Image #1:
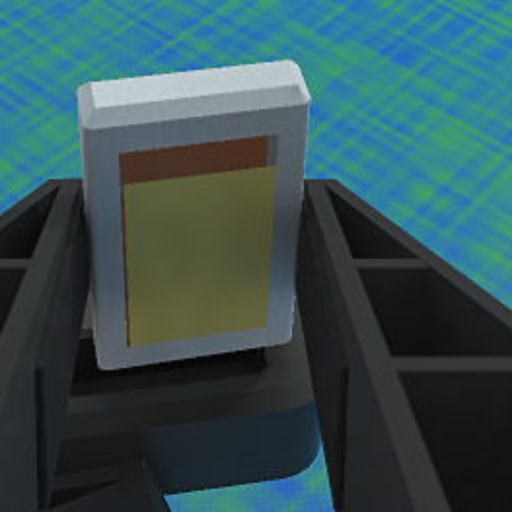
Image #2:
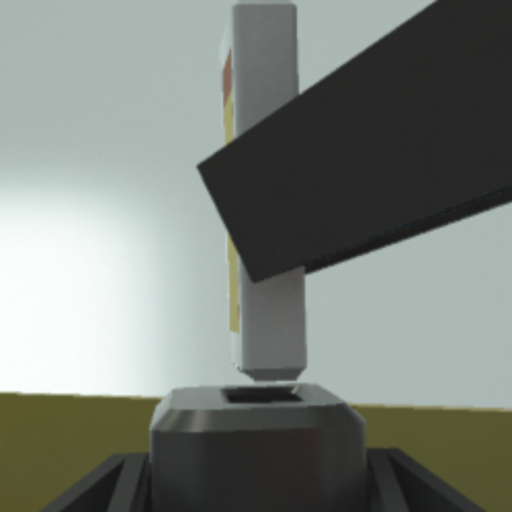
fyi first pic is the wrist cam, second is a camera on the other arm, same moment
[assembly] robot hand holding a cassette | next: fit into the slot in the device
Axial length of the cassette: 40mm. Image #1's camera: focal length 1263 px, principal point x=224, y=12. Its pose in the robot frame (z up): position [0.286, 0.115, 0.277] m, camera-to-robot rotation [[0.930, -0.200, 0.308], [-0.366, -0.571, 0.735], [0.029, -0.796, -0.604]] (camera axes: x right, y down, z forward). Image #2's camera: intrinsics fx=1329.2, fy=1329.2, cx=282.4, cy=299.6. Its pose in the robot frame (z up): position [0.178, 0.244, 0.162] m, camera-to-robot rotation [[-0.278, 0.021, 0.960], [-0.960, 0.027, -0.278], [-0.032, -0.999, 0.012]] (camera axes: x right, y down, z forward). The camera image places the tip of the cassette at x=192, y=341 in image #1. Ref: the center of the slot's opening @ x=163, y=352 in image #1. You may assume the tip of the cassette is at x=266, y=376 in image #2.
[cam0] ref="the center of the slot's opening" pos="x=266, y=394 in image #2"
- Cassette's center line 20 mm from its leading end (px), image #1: x=192, y=224
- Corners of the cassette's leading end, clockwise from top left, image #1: x=103, y=339, x=272, y=314, x=281, y=343, x=107, y=369
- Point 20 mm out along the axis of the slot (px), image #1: x=161, y=236
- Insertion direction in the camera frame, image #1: [-0.02, 0.79, 0.61]
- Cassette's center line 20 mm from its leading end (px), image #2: x=260, y=196
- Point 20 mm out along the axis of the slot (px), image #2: x=260, y=209
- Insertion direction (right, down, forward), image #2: [0.03, 1.00, 0.00]
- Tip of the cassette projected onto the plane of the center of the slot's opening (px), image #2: x=266, y=391
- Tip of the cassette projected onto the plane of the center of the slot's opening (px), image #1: x=192, y=350
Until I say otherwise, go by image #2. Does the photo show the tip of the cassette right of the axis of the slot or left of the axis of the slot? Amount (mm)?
0 mm
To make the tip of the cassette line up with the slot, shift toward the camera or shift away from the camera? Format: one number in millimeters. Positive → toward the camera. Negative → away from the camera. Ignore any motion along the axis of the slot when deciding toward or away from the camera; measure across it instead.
3
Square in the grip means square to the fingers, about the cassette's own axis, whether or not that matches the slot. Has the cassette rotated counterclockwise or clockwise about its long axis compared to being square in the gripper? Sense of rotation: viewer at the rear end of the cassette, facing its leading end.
Counterclockwise
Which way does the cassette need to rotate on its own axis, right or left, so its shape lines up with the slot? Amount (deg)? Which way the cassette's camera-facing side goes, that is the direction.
1.8° left
